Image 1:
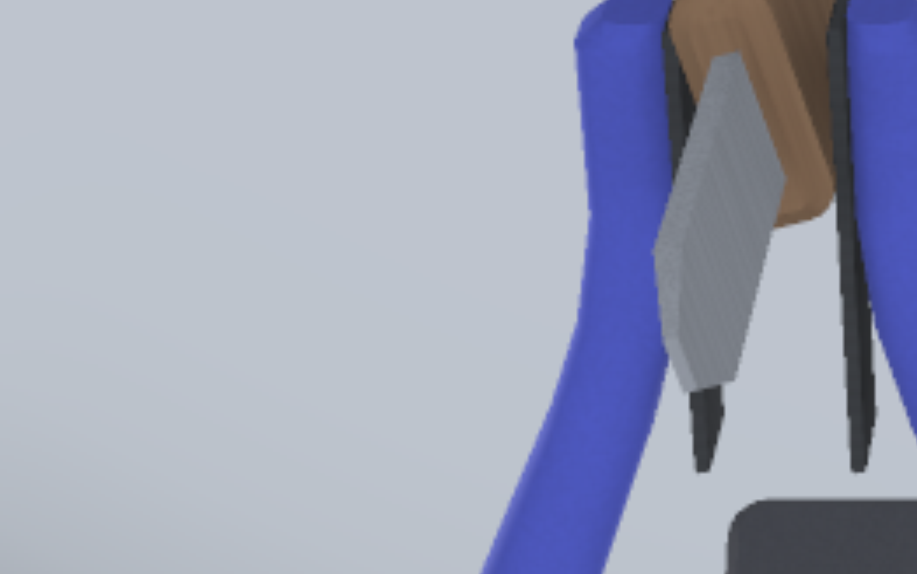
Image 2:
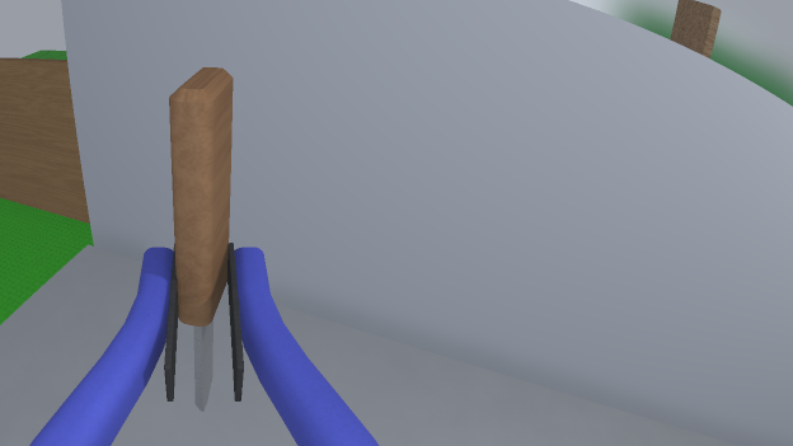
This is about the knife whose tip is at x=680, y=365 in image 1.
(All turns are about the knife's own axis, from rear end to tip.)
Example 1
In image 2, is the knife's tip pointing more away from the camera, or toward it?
Away
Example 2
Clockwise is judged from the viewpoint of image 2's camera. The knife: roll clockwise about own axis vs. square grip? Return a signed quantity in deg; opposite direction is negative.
+15
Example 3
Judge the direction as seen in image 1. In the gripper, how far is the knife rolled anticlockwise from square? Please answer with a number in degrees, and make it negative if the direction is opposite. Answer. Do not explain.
+15
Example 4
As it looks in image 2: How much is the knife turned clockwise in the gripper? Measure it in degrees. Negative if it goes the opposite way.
+15
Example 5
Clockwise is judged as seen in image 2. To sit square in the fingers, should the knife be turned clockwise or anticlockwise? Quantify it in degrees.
15° anticlockwise
